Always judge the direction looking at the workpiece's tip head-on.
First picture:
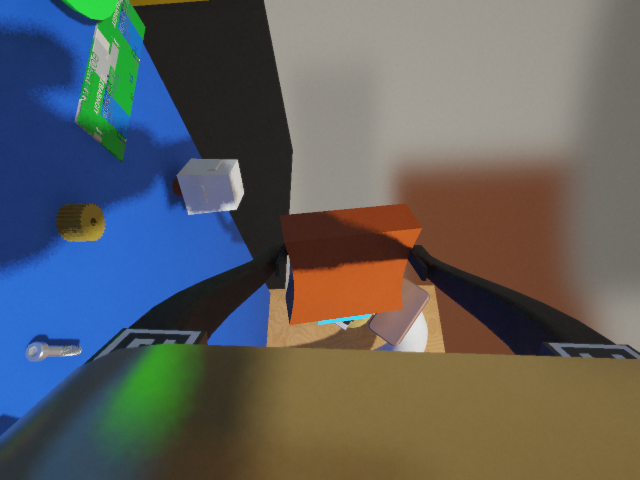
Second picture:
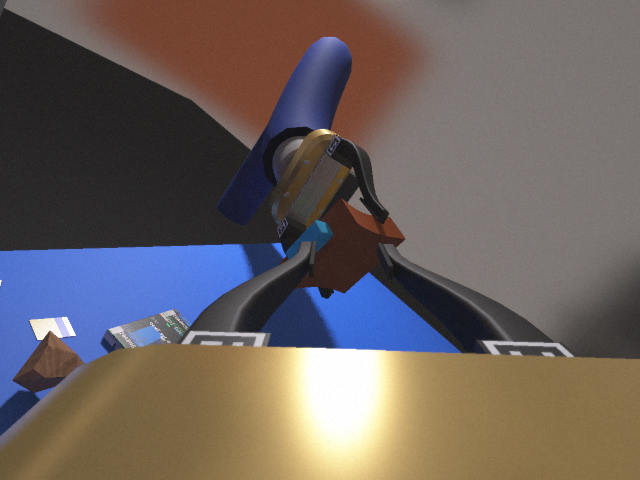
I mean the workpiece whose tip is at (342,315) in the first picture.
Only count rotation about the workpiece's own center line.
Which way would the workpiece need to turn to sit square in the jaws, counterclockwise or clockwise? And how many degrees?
Counterclockwise, 12°

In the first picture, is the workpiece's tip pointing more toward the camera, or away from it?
Away

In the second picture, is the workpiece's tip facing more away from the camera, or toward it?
Toward
